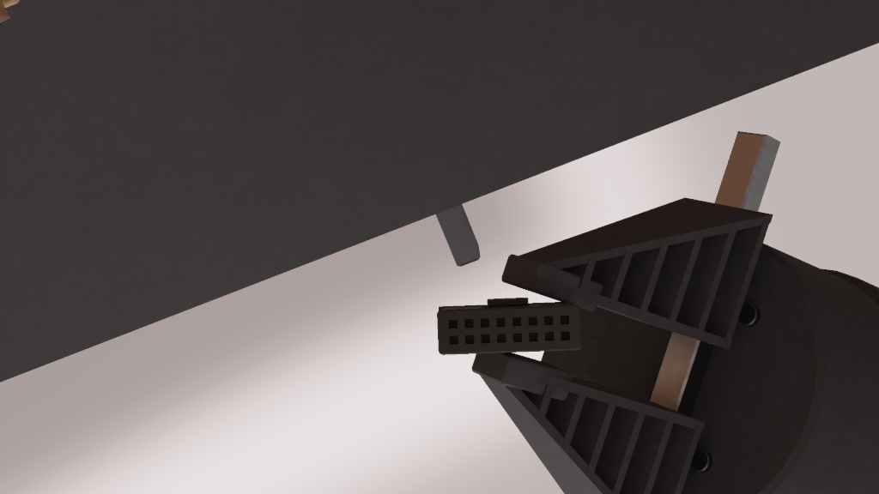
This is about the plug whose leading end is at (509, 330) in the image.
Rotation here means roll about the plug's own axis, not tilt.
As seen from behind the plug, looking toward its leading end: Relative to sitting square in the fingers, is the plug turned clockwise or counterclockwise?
Clockwise
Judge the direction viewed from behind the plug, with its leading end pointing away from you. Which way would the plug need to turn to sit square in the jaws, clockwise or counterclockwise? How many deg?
21° counterclockwise
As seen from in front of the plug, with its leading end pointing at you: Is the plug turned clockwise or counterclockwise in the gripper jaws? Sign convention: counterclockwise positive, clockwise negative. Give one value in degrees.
+21
